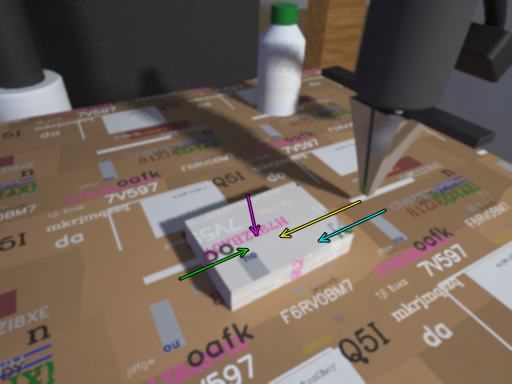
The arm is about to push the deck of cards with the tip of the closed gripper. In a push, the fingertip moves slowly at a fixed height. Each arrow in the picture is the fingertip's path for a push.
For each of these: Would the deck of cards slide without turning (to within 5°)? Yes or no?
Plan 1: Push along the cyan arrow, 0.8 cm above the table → No
